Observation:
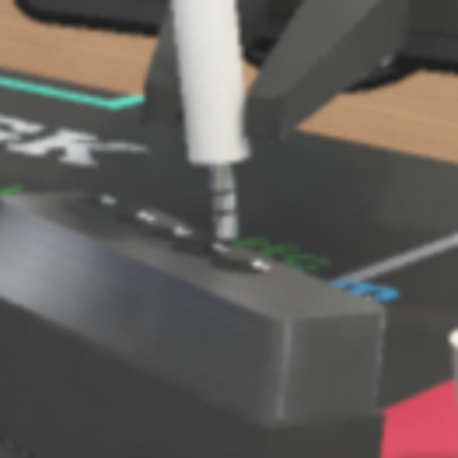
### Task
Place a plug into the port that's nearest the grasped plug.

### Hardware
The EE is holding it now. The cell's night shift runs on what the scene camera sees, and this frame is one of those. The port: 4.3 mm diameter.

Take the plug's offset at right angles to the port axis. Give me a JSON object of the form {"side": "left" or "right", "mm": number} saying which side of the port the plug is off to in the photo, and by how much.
{"side": "left", "mm": 2.4}
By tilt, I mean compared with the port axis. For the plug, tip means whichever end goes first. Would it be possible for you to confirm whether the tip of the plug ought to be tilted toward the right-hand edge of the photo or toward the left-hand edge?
It ought to be tilted toward the left-hand edge.
